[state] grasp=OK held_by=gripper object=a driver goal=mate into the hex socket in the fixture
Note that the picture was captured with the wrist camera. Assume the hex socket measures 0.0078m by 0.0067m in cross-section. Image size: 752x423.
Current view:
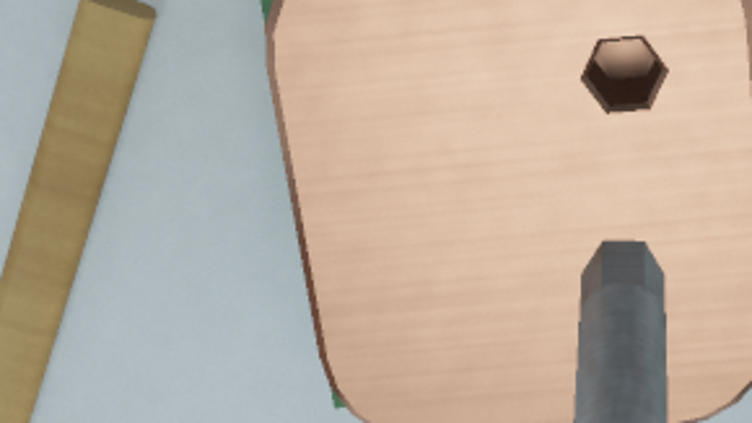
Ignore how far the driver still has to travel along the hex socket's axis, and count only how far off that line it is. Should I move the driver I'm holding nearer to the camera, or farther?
I should move it nearer.

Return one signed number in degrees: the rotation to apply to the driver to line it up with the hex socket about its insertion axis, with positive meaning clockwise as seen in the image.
-7
